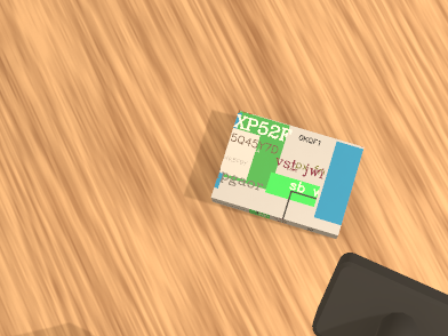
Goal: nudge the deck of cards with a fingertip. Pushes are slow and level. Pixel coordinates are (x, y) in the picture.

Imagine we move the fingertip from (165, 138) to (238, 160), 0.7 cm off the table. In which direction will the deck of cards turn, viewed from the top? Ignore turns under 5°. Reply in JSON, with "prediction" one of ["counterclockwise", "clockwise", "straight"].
{"prediction": "straight"}
